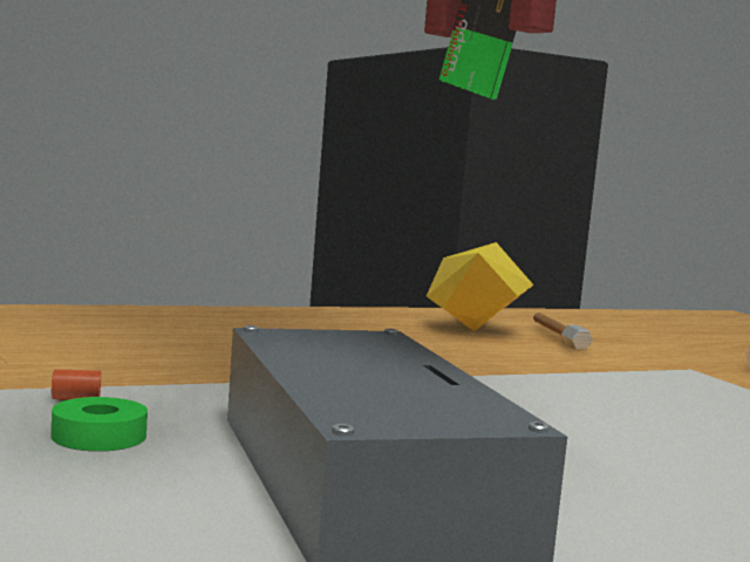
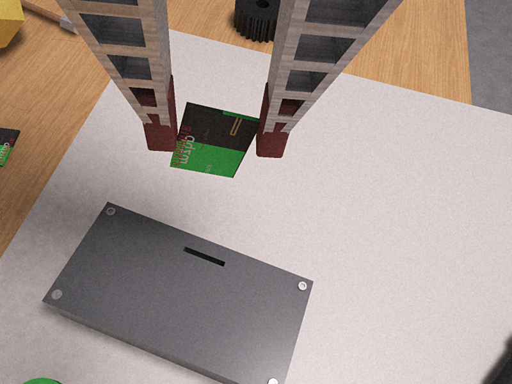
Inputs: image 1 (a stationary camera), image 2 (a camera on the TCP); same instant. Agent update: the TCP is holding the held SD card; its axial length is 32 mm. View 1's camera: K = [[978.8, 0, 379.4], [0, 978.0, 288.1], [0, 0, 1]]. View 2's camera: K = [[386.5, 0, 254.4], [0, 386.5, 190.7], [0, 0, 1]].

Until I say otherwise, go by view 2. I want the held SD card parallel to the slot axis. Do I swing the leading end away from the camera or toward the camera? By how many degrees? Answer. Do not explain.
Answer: away, 2°

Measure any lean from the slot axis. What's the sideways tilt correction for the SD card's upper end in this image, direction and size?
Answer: Left, 13°

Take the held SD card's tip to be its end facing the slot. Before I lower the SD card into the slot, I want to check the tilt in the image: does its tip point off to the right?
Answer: No

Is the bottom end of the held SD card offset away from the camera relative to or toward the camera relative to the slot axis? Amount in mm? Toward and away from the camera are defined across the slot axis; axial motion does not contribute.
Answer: away, 0.7 mm

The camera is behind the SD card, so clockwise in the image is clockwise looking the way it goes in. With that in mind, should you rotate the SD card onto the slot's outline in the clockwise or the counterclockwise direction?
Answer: Rotate it in the clockwise direction.

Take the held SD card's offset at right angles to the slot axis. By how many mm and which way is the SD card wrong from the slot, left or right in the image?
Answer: 0.9 mm left

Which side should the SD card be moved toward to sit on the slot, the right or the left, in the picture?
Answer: right
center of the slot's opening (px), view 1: [440, 374]
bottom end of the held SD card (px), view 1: [466, 89]
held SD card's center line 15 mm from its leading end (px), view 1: [481, 39]
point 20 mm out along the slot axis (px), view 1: [446, 311]
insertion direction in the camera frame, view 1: [-0.08, 0.99, 0.15]
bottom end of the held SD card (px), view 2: [202, 170]
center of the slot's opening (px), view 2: [204, 256]
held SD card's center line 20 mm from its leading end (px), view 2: [215, 136]
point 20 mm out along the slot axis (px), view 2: [204, 242]
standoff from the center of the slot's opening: 87.4 mm
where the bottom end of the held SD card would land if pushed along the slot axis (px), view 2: [202, 255]
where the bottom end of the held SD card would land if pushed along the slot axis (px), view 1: [439, 373]
